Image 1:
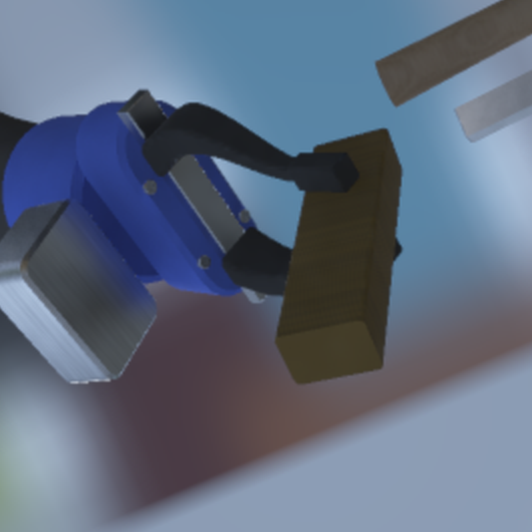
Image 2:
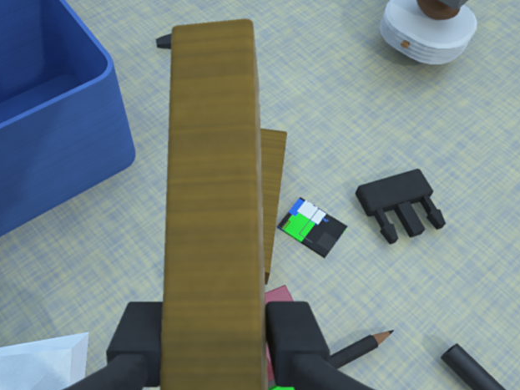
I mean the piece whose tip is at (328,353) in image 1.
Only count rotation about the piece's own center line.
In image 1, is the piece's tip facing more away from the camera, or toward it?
toward

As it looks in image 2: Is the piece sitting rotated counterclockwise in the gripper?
yes
